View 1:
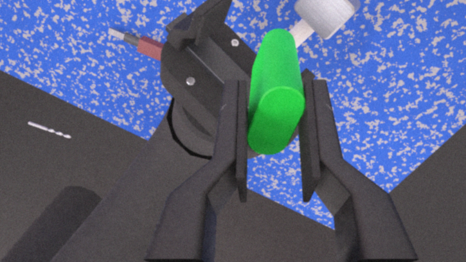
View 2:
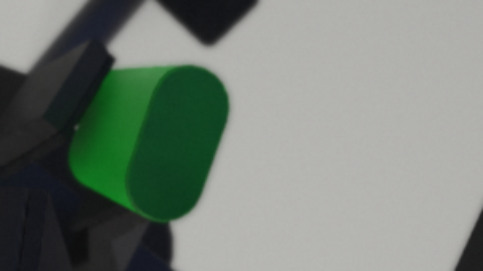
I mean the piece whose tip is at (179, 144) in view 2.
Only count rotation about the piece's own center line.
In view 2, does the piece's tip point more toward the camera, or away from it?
Toward

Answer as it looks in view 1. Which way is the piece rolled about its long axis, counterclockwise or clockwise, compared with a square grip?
Clockwise

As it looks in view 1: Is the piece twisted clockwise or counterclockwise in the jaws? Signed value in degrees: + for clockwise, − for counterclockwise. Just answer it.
19

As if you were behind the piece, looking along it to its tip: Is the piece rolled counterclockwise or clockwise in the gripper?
Clockwise
